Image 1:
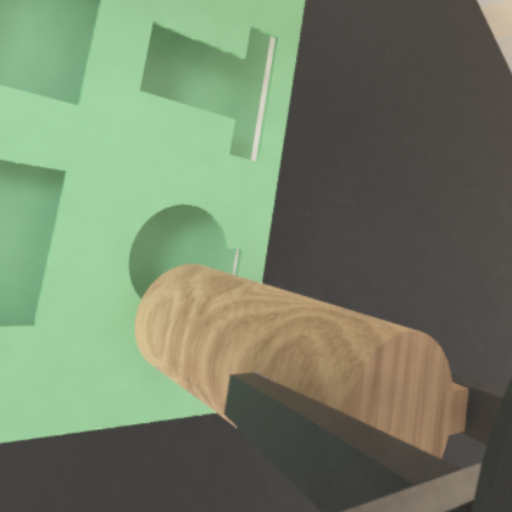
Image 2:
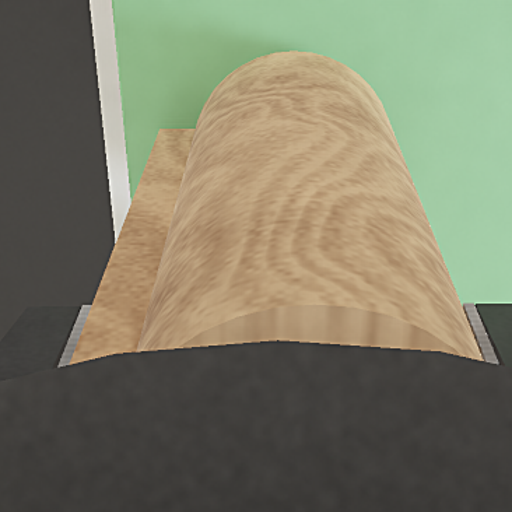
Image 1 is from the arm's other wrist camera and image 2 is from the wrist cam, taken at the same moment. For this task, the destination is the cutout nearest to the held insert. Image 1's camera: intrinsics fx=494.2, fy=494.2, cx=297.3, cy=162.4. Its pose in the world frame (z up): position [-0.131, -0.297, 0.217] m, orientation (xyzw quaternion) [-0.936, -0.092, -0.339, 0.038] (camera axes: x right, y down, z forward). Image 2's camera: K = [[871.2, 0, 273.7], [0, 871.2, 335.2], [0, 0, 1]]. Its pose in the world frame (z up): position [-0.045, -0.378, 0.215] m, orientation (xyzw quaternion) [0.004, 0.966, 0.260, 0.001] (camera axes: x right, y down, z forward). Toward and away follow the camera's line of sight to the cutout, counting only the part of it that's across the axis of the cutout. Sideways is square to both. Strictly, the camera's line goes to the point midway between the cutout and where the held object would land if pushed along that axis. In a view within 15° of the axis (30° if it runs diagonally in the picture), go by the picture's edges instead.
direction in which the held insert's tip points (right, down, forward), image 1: [-0.64, 0.01, 0.77]
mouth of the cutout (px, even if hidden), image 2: (321, 251)

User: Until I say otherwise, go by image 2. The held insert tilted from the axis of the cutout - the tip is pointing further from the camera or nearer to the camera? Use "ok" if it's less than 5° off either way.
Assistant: ok

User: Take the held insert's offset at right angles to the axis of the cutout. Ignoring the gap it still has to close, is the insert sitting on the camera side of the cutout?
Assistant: Yes

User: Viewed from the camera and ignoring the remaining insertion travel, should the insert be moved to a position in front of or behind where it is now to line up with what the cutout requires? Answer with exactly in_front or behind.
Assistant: behind
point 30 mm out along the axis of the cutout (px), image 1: (231, 273)
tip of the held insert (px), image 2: (292, 153)
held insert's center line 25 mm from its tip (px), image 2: (295, 207)
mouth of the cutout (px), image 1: (181, 258)
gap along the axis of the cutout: 0.2 mm
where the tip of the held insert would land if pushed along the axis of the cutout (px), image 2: (292, 153)

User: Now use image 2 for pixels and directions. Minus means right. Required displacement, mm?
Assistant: -3.5 mm

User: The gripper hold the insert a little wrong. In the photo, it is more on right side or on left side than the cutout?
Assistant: Left side
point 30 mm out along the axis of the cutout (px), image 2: (330, 333)
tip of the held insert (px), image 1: (186, 317)
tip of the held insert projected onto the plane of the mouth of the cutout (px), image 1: (185, 317)
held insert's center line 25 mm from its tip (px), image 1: (227, 337)
